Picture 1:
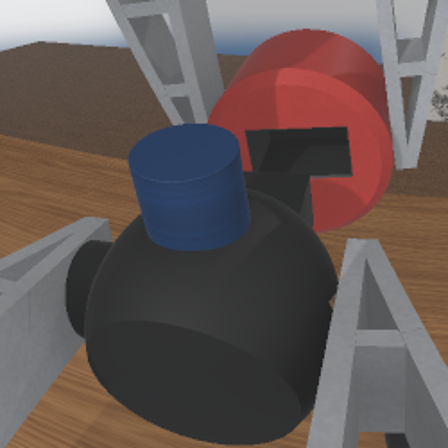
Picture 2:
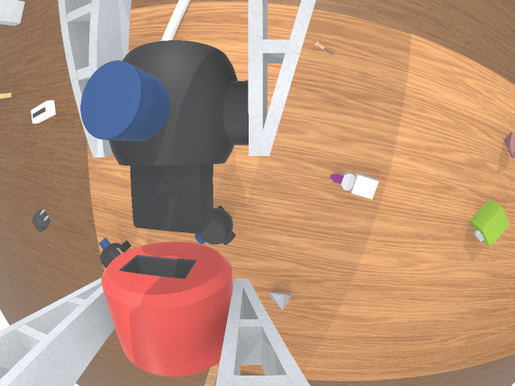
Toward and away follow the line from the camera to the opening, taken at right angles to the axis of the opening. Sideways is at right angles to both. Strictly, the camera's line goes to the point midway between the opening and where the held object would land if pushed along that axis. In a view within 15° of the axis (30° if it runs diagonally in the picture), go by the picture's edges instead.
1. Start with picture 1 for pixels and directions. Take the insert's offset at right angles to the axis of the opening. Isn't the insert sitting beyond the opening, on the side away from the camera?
Yes
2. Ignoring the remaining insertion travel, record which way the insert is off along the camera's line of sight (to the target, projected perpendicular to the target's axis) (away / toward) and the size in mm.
Away, 3.7 mm
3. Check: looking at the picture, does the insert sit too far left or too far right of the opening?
Too far left
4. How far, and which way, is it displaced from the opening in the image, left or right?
4.7 mm left
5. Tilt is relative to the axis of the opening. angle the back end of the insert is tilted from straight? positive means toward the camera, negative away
-2°
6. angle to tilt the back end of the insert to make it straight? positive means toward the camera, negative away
+2°
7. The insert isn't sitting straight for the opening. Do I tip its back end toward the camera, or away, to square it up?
Toward
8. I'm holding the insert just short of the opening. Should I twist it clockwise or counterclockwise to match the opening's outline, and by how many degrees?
Counterclockwise, 3 degrees.
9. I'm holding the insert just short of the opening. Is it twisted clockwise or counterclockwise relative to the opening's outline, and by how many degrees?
Clockwise, 3 degrees.
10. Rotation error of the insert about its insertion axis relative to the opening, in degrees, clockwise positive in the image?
+3
